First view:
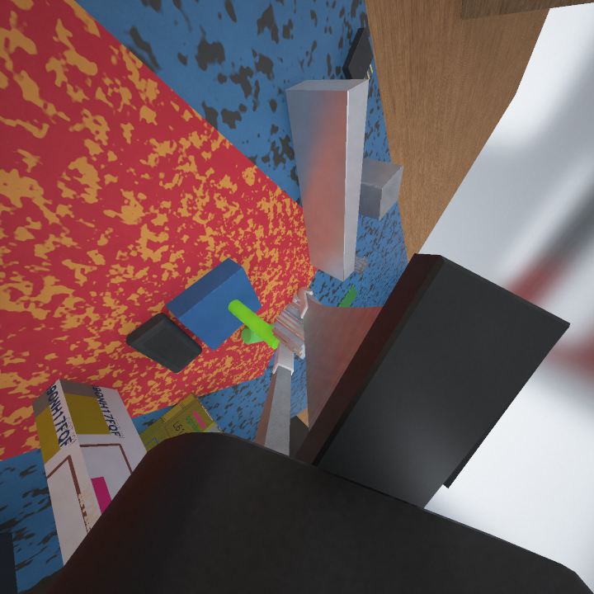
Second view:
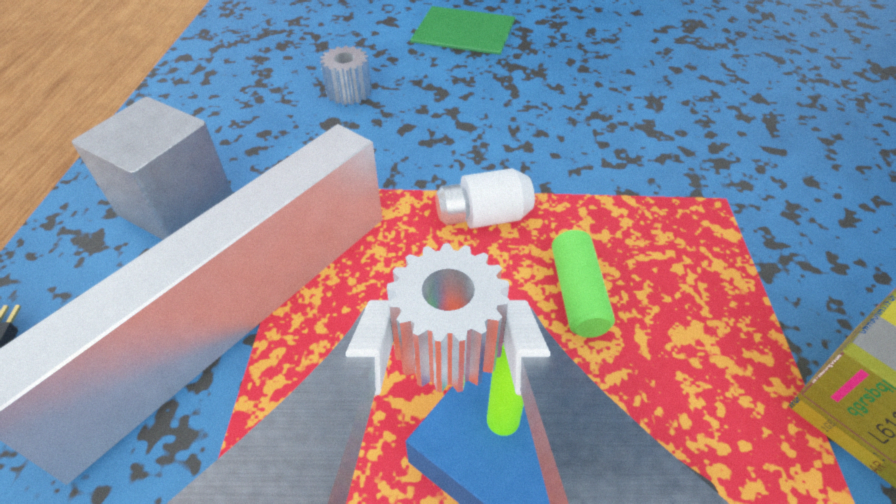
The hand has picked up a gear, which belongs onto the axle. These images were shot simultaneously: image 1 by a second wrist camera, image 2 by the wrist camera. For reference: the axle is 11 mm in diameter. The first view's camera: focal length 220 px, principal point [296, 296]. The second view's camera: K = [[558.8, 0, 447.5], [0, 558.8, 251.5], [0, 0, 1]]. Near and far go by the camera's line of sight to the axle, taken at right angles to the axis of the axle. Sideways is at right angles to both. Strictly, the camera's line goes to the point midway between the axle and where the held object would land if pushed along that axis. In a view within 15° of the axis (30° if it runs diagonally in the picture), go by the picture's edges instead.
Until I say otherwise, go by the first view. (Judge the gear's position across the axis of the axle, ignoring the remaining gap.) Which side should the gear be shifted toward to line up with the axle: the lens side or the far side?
the far side

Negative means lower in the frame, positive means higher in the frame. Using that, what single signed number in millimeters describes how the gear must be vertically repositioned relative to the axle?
-16.0 mm

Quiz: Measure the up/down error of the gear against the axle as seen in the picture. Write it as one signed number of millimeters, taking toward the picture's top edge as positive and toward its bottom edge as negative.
+16.0 mm
